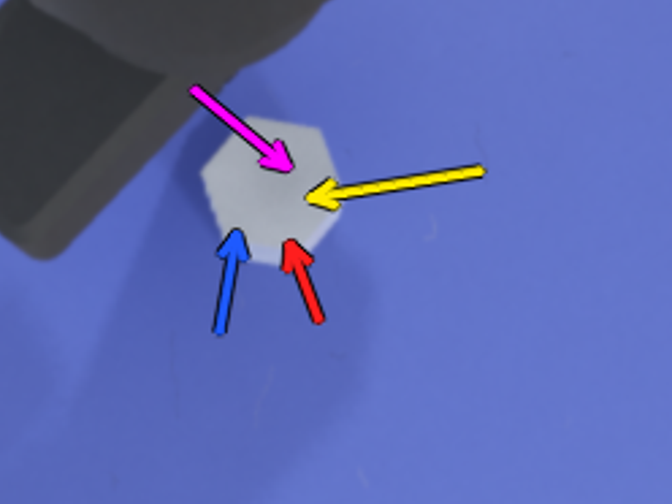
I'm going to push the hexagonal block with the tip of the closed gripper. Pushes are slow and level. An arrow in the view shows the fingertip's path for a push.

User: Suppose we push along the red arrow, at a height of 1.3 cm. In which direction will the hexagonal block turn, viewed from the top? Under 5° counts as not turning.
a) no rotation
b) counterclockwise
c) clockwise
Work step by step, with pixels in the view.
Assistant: The push goes from (318, 319) to (290, 244).
In the view, it goes mostly up.
The center of mass is at (272, 195).
The push's line passes through the center of mass.
Pushing up, through the center of mass, slides it with almost no turn.
Answer: a
